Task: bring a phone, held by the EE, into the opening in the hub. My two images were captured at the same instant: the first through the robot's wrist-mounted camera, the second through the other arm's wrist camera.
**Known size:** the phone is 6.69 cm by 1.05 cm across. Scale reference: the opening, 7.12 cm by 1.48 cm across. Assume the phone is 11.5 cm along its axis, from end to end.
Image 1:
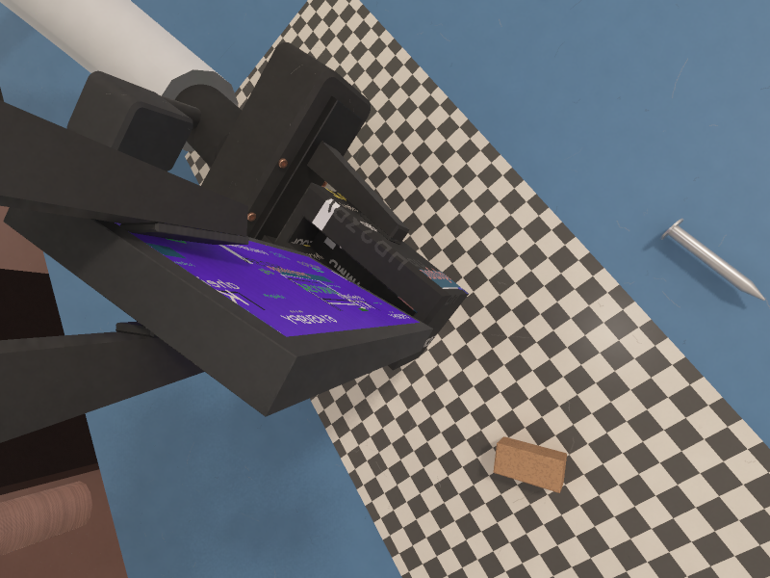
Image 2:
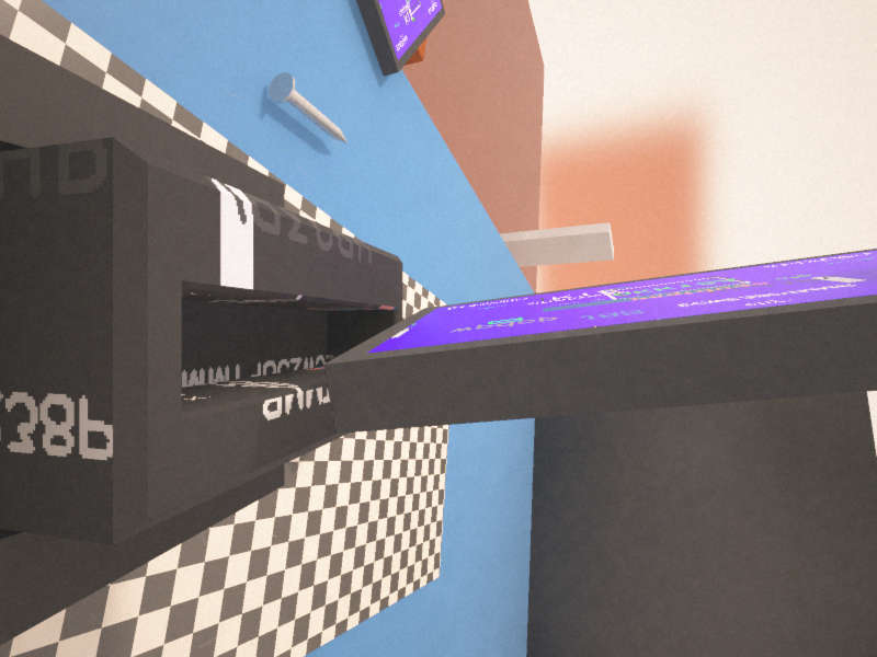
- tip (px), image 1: (359, 299)
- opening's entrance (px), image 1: (346, 275)
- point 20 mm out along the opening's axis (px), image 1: (323, 273)
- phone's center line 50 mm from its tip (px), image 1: (305, 295)
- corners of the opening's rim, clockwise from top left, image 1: (302, 216), (415, 312), (395, 339), (286, 242)
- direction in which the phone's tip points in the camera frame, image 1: [0.28, 0.05, 0.96]
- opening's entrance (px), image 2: (330, 342)
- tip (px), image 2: (393, 351)
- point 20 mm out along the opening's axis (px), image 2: (433, 342)
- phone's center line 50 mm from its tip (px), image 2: (642, 323)
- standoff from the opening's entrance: 7.0 mm
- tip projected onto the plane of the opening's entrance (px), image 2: (362, 351)
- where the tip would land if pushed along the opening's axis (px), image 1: (366, 299)
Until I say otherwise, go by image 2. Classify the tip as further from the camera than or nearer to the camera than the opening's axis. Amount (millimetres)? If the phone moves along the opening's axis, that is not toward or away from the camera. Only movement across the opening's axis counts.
further, 14.5 mm
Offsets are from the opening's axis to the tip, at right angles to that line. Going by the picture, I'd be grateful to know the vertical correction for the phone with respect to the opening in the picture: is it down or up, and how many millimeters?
Up, 1.8 mm
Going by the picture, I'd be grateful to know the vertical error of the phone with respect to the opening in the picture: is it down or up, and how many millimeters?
Down, 1.8 mm
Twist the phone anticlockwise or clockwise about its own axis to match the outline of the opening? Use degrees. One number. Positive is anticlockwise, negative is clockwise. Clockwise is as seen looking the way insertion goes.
-10
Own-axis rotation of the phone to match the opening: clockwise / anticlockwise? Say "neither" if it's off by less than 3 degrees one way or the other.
clockwise
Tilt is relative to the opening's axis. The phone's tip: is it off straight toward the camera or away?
Toward, by 3°.
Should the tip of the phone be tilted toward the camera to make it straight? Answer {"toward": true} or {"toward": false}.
{"toward": false}
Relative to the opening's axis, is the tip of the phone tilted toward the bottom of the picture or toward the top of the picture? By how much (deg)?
down, 7 degrees
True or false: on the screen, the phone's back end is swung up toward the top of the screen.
True
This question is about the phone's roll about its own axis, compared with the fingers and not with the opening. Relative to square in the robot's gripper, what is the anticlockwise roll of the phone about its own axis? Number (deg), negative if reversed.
-26
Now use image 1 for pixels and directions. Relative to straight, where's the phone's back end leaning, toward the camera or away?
It's leaning toward the camera.
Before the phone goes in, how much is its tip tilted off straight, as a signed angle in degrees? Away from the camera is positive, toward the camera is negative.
+7°
